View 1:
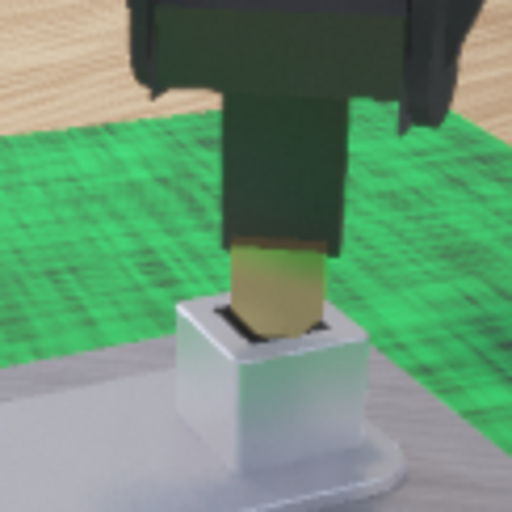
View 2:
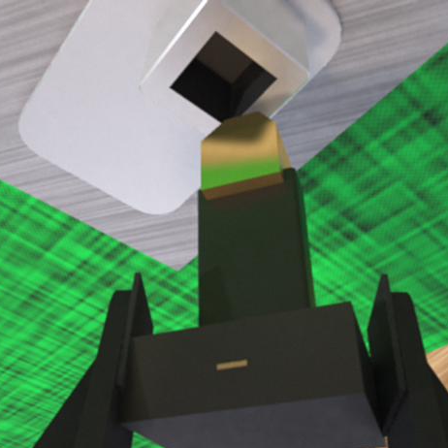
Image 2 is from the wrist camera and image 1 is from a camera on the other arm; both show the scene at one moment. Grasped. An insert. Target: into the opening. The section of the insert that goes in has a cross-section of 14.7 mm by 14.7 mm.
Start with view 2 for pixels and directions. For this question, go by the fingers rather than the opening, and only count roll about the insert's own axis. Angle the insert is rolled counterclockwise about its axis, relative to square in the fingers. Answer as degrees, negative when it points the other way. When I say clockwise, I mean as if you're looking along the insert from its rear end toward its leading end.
16

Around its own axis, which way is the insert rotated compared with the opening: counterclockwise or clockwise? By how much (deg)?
Clockwise, 33°

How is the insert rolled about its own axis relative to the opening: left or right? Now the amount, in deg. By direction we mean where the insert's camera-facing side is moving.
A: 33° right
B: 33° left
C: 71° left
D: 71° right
A

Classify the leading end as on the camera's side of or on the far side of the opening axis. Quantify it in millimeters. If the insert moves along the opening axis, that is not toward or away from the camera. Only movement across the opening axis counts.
Far side, 8 mm

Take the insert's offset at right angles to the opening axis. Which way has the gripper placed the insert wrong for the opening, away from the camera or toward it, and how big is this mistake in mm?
Away from the camera, 8 mm.

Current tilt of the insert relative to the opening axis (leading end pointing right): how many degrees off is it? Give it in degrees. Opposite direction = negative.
-4

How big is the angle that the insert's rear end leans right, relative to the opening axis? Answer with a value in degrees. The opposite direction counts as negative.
4

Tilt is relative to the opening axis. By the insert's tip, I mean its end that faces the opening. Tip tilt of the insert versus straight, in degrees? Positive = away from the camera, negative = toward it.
-9°

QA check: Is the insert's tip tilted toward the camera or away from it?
The tip is tilted 9° toward the camera.
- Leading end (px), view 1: x=280, y=324
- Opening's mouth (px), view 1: x=270, y=318
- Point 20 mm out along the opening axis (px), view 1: x=273, y=209
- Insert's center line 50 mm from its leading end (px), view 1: x=287, y=50
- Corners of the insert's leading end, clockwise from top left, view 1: x=261, y=310, x=302, y=313, x=299, y=338, x=256, y=334
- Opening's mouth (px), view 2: x=222, y=83
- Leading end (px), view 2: x=246, y=127
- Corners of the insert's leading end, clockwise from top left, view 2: x=225, y=119, x=258, y=111, x=267, y=134, x=235, y=142
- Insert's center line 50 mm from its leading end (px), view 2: x=260, y=354
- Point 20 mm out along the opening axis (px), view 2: x=217, y=147
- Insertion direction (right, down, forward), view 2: [0.05, -0.79, 0.61]
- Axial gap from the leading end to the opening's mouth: 3 mm
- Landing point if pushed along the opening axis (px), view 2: x=247, y=117
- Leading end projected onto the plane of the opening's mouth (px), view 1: x=279, y=342
